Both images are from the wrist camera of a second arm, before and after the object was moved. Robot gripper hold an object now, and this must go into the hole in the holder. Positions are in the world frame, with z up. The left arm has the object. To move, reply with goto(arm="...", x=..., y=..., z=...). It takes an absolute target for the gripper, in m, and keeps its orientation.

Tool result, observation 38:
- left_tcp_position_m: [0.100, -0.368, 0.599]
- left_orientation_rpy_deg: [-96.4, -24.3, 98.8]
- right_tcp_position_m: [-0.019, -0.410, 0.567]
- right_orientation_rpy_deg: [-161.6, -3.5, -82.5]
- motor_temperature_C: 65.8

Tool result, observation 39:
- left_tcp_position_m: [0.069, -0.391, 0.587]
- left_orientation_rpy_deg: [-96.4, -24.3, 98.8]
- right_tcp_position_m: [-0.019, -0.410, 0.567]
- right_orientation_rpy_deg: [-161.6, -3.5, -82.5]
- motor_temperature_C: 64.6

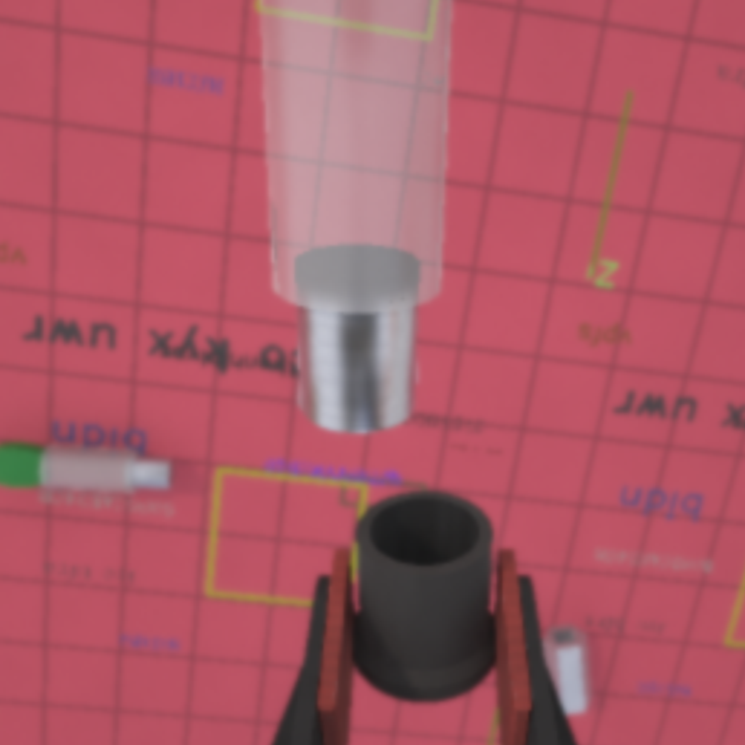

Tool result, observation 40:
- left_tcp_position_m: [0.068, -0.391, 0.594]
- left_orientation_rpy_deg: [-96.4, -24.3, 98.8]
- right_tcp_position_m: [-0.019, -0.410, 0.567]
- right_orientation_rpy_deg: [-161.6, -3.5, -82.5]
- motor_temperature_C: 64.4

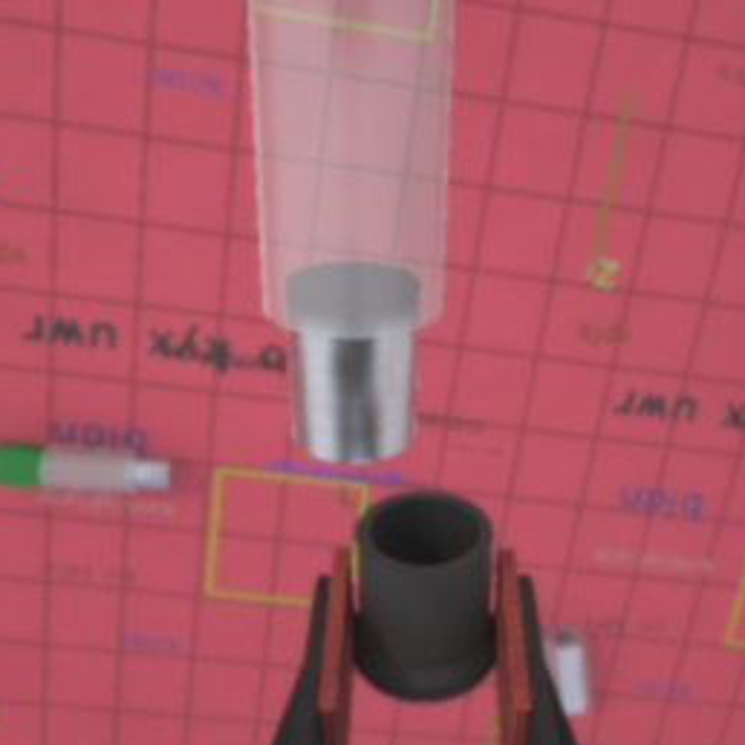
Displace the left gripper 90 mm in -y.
goto(arm="left", x=0.068, y=-0.481, z=0.594)
